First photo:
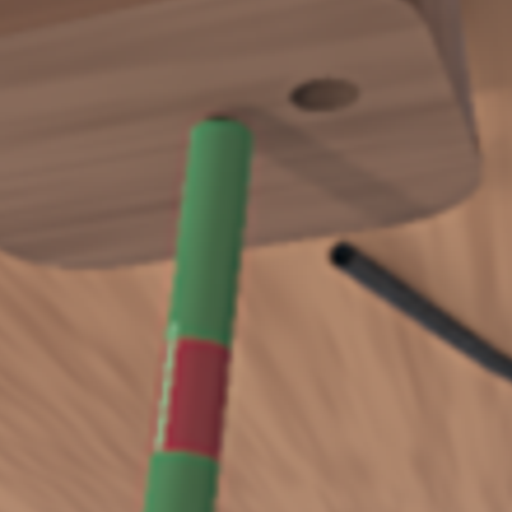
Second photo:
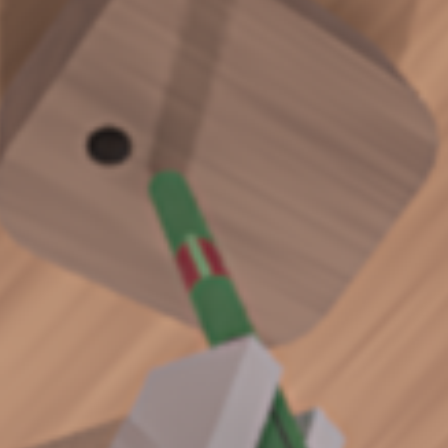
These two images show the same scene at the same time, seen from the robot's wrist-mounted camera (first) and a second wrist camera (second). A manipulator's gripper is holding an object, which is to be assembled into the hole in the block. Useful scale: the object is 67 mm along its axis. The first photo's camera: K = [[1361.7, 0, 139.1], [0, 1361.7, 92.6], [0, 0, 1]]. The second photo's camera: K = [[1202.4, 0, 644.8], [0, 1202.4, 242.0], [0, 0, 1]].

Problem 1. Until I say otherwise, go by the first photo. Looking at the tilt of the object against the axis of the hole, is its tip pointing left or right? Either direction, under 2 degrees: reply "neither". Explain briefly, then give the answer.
Tip at (224, 128)
20 mm back along its center line: (196, 366)
If it were straight, that would be at (233, 366)
The difference has a component of 36.6 px left
At about 13.47 px/mm, that's 36.6 / 13.47 = 2.7 mm
Its back end leans asin(2.7 / 20) = 8° that way, so its tip points right
=> Right
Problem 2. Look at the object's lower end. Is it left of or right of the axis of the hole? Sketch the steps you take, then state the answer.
Tip at (224, 128), hole at (324, 95)
Gap along the axis ≈ 1.6 mm
Pushed straight in, it lands at (223, 111)
Its miss has a component of 102.1 px left
Scale that way ≈ 12.4 px/mm
Offset = 102.1 / 12.4 = 8.2 mm
=> Left
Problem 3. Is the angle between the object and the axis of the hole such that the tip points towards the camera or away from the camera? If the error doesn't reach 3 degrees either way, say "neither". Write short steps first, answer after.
If it were straight, the object would be seen about 62° from end-on
It's seen about 63° from end-on
Its back end leans 63 - 62 = 1° away from the camera, so its tip points towards the camera
=> neither
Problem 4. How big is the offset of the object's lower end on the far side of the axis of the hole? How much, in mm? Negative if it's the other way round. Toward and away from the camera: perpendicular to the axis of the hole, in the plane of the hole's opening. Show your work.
The first photo: tip at (224, 128), hole at (324, 95)
The second photo: tip at (167, 185), hole at (109, 146)
Let g be the gap along the axis, d the offset away from the first photo's camera, and s the offset to the right in the first photo
s ≈ -8.2 mm
In the first photo it looks 2.0 mm out along the axis: 0.87 g + 0.48 d + 0.02 s = 2.0
In the second photo it looks 6.2 mm across the axis (right is positive): 0.81 d - 0.59 s = 6.2
Solving: g = 1.6 mm, d = 1.7 mm
=> 1.7
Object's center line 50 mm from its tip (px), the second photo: (263, 411)
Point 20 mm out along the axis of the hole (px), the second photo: (118, 207)
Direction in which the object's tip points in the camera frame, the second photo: [-0.48, -0.50, 0.72]
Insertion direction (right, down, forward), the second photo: [-0.42, -0.42, 0.81]
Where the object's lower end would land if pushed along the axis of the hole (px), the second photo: (166, 181)
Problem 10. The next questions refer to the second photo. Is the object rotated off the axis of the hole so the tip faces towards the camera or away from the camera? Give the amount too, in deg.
Towards, 6 degrees
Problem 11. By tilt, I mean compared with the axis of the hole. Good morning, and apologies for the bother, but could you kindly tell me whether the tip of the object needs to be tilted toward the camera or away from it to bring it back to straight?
Away
